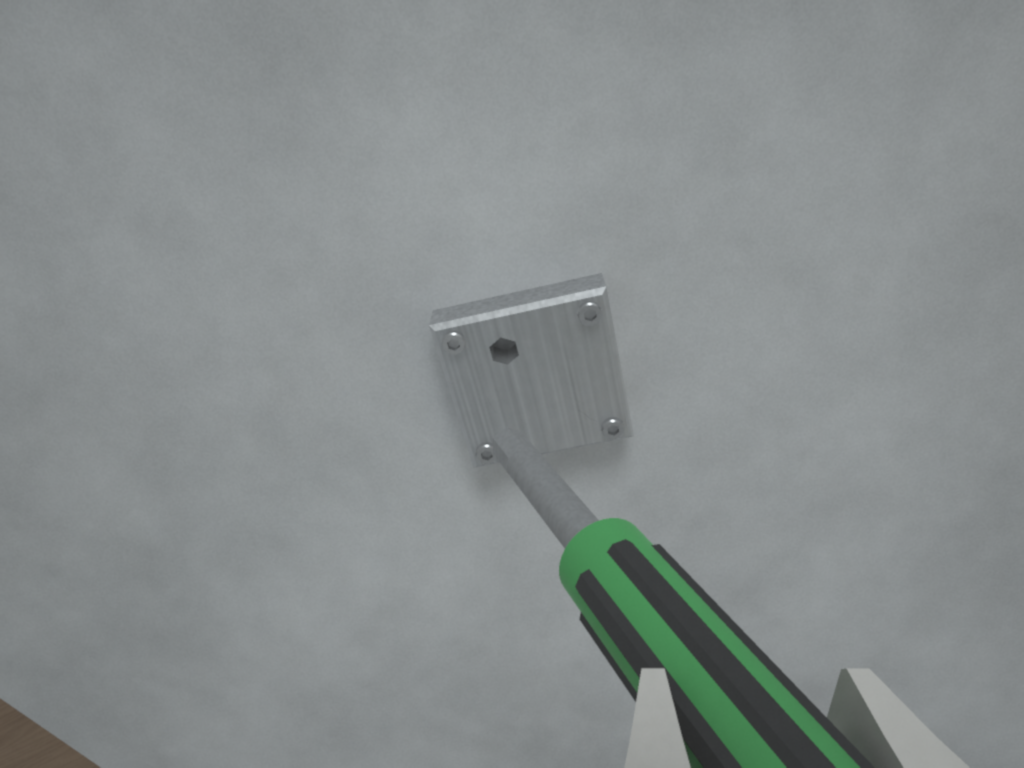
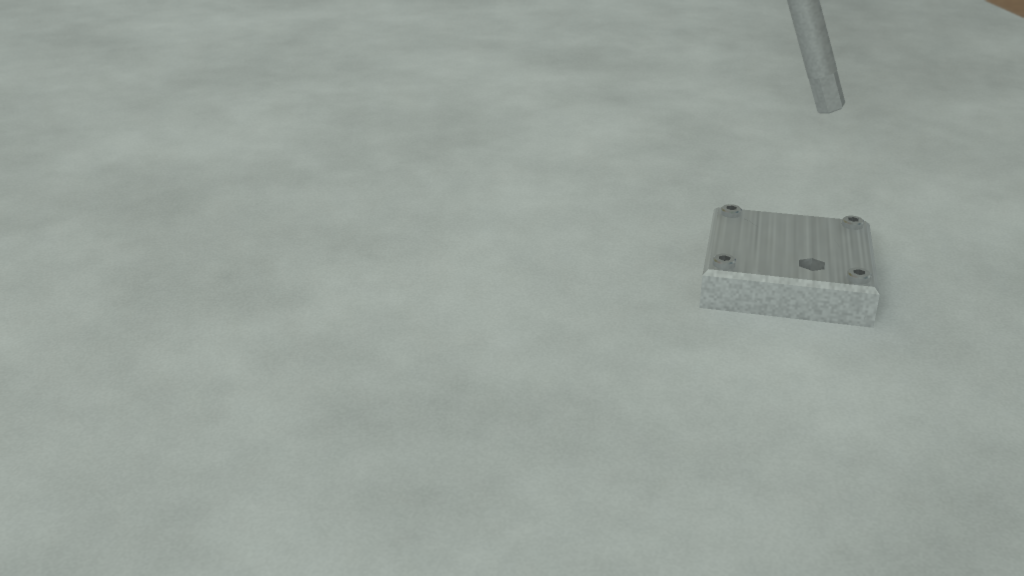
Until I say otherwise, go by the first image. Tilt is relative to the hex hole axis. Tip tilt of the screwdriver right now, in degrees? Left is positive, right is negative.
+21°

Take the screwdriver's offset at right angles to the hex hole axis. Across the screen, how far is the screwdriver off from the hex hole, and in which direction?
1 mm to the right

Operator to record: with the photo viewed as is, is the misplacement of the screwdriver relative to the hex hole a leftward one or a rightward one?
Rightward

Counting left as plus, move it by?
1 mm

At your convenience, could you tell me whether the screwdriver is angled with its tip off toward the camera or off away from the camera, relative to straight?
Away

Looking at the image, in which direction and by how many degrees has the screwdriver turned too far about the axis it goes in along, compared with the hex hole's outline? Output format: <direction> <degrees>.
clockwise 13
